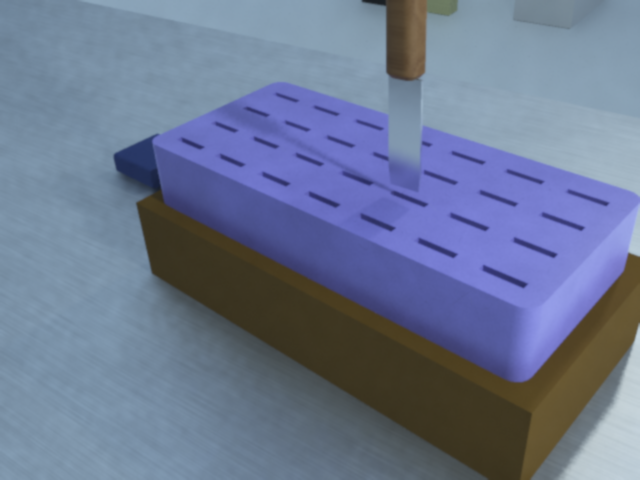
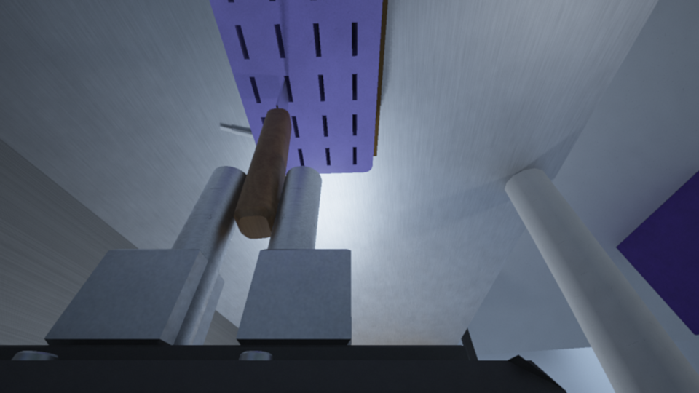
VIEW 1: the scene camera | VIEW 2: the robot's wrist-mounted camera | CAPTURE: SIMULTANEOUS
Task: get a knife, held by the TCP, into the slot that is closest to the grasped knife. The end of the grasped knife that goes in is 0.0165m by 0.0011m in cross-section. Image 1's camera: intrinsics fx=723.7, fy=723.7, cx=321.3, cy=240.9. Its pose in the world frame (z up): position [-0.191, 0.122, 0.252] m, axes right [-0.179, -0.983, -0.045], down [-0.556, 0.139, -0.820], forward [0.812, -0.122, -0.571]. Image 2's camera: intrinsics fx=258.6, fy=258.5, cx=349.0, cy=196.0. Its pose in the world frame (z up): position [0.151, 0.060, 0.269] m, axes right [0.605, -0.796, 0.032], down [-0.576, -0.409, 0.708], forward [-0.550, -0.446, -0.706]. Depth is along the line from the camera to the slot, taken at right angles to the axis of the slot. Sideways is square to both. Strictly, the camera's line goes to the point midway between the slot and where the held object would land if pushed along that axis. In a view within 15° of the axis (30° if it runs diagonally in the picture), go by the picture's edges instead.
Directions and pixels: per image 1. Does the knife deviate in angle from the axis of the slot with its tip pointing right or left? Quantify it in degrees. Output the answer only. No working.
1 degree right
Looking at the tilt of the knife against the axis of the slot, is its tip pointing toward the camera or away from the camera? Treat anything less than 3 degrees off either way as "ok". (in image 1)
Toward
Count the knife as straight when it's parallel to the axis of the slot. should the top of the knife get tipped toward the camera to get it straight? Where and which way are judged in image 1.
yes
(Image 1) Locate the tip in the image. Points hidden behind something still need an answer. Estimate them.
[404, 187]
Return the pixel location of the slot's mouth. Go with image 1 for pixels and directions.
[408, 198]
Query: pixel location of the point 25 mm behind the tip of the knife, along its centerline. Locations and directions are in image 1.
[405, 133]
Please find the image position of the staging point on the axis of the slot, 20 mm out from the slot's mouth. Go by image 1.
[409, 158]
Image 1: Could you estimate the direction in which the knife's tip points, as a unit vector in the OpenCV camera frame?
[0.05, 0.87, 0.48]
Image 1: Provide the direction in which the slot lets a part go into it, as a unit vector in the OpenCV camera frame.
[0.04, 0.82, 0.57]
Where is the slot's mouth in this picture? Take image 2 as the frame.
[288, 89]
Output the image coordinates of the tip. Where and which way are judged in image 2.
[286, 89]
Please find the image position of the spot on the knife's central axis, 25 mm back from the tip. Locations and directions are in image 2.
[283, 103]
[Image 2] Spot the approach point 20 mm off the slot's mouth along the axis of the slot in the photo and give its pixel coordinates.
[284, 102]
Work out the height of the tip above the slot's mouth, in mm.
5
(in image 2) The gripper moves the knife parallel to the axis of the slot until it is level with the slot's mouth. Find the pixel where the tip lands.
[287, 86]
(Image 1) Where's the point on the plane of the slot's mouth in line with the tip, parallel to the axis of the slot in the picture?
[404, 197]
